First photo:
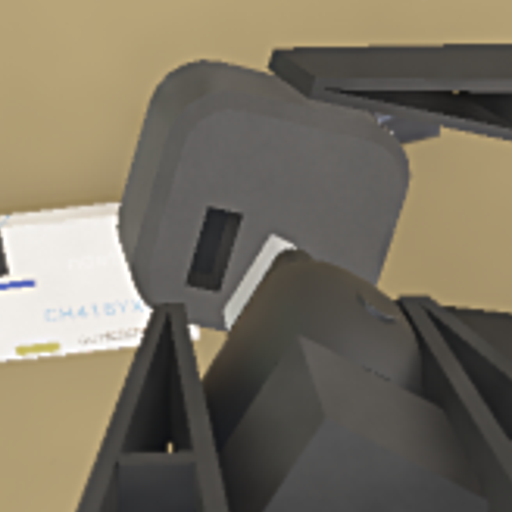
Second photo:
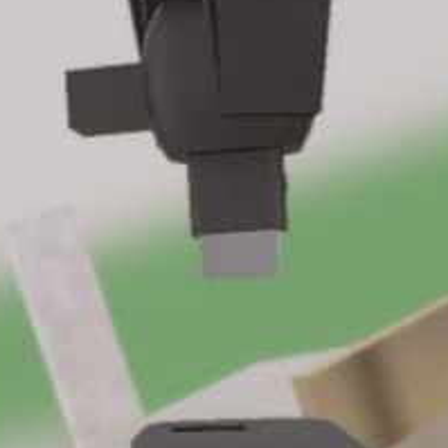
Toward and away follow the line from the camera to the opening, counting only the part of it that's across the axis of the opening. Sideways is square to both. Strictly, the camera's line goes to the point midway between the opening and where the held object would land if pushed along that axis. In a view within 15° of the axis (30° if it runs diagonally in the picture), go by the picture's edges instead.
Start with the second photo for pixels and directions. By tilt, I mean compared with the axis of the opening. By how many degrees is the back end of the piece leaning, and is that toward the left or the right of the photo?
3°, toward the left.
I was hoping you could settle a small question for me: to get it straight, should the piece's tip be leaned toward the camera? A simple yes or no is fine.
No
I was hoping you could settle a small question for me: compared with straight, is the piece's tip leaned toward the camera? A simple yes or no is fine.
Yes
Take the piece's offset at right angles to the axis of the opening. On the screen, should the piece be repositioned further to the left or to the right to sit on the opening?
It should be repositioned further to the left.
